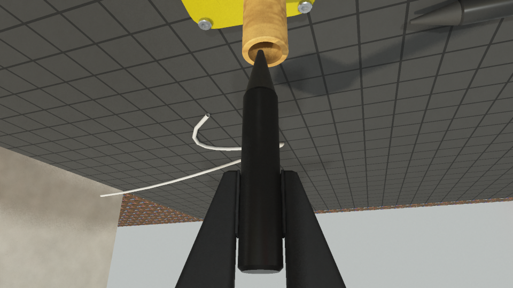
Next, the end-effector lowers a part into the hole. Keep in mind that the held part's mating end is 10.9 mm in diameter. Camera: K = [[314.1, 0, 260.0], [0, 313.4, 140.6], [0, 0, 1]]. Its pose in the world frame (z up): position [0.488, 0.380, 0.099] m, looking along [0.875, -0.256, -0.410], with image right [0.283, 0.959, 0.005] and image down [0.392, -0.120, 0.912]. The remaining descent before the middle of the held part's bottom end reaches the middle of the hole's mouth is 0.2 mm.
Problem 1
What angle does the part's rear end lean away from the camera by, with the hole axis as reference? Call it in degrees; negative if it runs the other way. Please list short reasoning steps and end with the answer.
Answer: If it were straight, the part would be seen about 50° from end-on
It's seen about 45° from end-on
Its rear end leans 50 - 45 = 5° toward the camera, so its tip points away from the camera
Answer: -5
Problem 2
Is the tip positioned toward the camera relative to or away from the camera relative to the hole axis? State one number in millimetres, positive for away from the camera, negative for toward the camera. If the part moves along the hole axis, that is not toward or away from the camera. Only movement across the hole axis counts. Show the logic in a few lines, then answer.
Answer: Tip at (260, 51), hole at (265, 53)
Gap along the axis ≈ 0.2 mm
Pushed straight in, it lands at (260, 51)
Its miss has a component of 2.5 px toward the camera
Scale that way ≈ 1.8 px/mm
Offset = 2.5 / 1.8 = 1.4 mm
Answer: -1.4
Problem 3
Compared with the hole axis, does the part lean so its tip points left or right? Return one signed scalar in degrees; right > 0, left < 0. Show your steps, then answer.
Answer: Tip at (260, 51)
50 mm back along its center line: (260, 178)
If it were straight, that would be at (261, 183)
The difference has a component of 0.6 px left
At about 3.37 px/mm, that's 0.6 / 3.37 = 0.2 mm
Its rear end leans asin(0.2 / 50) = 0° that way
Answer: 0
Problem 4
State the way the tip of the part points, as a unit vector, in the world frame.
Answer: [0.07, -0.02, -1.00]
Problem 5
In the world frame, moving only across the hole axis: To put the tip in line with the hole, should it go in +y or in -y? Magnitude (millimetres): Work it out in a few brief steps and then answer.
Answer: Move right ≈ 1.8 mm, along [0.27, 0.96, 0.00]
Move away from the camera ≈ 1.4 mm, along [0.96, -0.27, 0.00]
y: 1.8 × 0.96 + 1.4 × -0.27 = 1.4 mm
Answer: +y, 1.4 mm
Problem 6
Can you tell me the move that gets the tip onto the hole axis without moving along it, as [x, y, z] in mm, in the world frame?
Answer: [1.8, 1.3, 0.0]
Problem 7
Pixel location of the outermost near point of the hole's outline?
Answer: (265, 41)
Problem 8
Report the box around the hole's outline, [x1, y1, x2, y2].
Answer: [248, 41, 282, 64]
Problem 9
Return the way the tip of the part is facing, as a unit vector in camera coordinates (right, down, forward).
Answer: [0.00, -0.88, 0.48]
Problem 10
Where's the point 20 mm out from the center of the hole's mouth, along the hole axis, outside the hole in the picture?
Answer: (265, 99)
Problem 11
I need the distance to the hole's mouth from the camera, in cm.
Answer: 12.1 cm
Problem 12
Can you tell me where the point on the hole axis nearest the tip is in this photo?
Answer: (265, 54)
